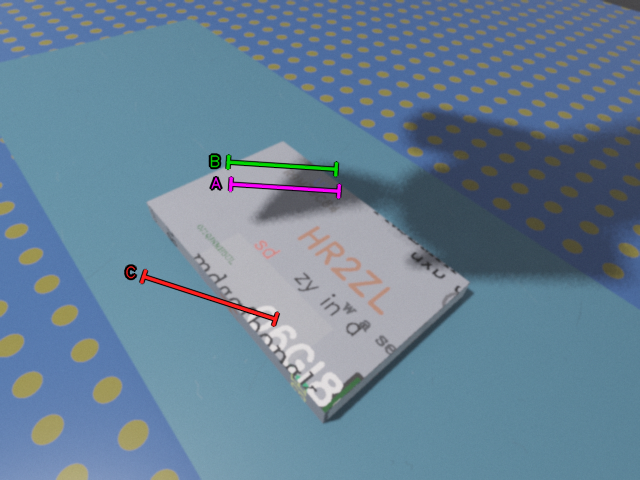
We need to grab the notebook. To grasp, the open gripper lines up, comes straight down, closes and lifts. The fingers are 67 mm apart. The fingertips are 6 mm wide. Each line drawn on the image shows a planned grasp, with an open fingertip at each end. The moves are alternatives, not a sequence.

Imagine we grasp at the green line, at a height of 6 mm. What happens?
It slips out as the fingers close.

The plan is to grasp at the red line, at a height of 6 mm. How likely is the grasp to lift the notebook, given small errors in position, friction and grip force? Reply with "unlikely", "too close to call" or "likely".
unlikely
